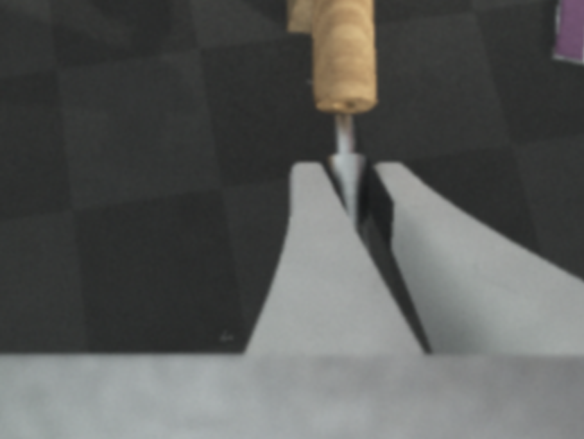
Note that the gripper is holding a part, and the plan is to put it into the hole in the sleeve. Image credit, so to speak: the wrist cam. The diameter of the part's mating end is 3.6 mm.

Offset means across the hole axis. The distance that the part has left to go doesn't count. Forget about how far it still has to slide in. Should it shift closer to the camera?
Yes
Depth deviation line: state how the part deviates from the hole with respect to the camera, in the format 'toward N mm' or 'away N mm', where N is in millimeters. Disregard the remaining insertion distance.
away 3 mm
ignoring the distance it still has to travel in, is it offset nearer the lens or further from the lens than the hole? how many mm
further from the lens, 3 mm
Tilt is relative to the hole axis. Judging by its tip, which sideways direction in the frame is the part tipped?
Left
